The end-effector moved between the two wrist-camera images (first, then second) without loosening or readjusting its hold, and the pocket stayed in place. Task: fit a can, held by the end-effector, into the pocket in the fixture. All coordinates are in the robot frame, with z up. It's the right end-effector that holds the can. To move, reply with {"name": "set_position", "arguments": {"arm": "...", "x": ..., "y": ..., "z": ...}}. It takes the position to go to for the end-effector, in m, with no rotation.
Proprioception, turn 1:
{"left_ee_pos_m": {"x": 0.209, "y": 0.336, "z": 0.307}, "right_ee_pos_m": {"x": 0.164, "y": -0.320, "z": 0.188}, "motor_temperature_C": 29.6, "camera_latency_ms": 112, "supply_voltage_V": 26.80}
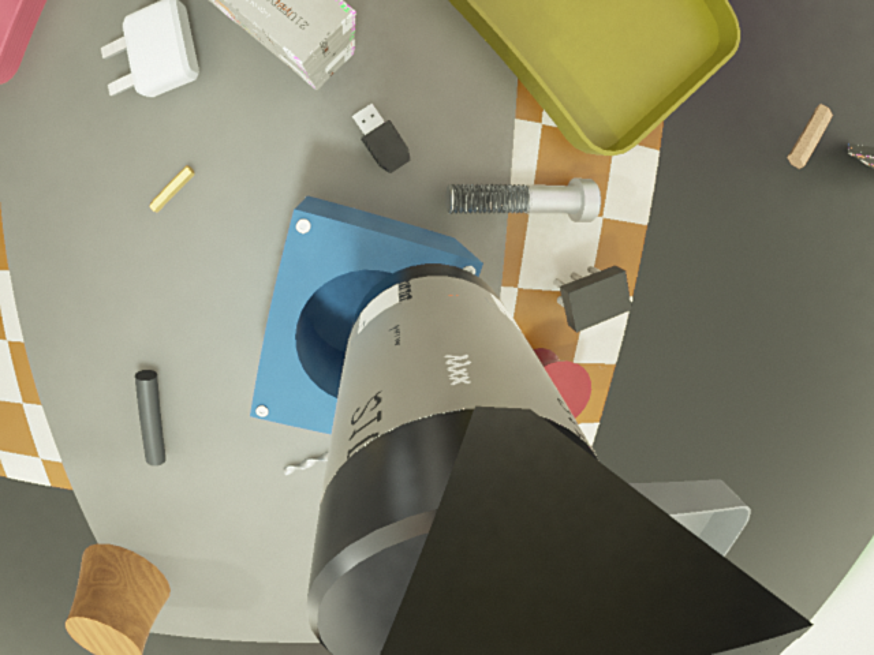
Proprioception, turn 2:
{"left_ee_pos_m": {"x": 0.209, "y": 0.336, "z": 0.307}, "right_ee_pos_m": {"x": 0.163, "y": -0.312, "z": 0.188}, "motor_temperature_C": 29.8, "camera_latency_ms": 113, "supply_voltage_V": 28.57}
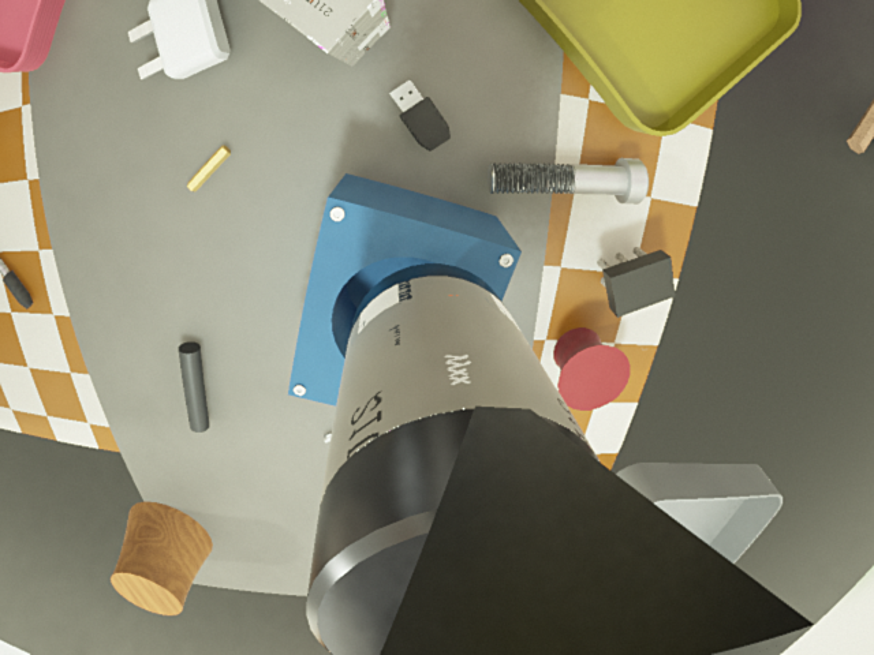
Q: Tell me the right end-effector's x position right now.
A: 0.163 m

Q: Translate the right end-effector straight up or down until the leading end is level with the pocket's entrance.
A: {"name": "set_position", "arguments": {"arm": "right", "x": 0.163, "y": -0.312, "z": 0.164}}

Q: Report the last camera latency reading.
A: 113 ms

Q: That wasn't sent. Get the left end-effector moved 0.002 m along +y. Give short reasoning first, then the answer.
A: Now at {"x": 0.209, "y": 0.336, "z": 0.307}
Move by {"x": 0.000, "y": 0.002, "z": 0.000}
x: 0.209 + 0.000 = 0.209
y: 0.336 + 0.002 = 0.338
z: 0.307 + 0.000 = 0.307
Answer: {"name": "set_position", "arguments": {"arm": "left", "x": 0.209, "y": 0.338, "z": 0.307}}
